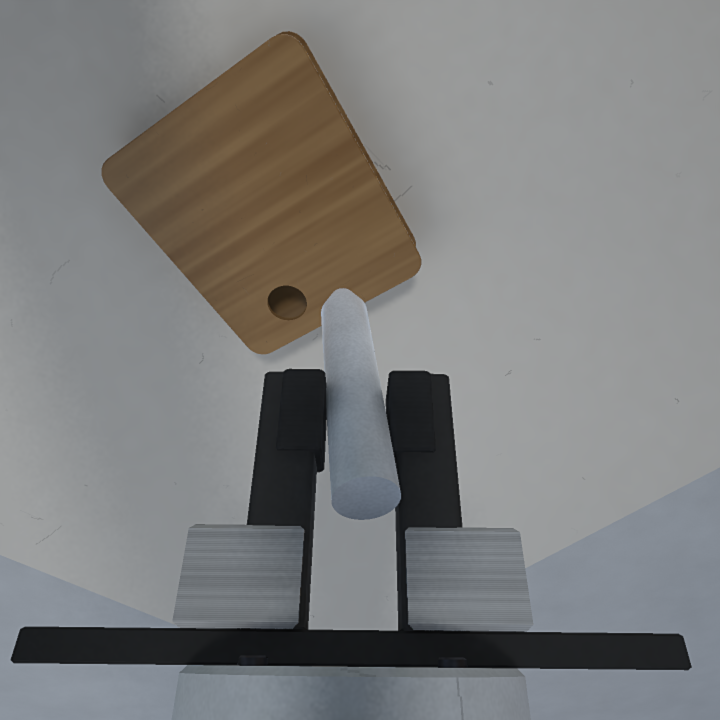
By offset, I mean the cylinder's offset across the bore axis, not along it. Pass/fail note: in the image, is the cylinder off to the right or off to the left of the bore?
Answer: Off to the right
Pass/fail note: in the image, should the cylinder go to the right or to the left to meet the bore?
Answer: To the left
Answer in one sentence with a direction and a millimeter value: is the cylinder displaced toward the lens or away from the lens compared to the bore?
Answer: It is displaced 26.5 mm toward the lens.
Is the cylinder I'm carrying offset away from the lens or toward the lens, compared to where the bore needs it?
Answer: It's offset toward the lens.
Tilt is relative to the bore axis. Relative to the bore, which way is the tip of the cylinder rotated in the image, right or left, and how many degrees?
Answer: Left, 4 degrees
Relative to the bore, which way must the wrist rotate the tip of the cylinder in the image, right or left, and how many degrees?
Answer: Right, 4 degrees
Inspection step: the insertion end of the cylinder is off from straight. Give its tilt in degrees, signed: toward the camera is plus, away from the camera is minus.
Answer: 3°
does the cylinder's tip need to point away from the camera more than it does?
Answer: yes
